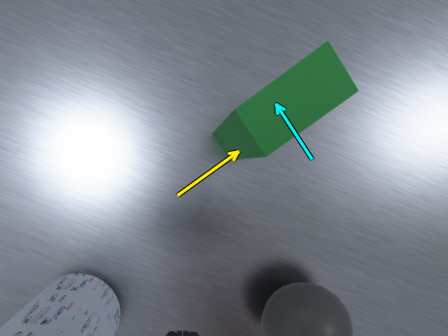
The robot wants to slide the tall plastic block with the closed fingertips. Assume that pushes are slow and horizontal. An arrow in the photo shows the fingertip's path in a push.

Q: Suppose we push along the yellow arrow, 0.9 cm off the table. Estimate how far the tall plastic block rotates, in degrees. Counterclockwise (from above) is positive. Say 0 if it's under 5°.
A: 29
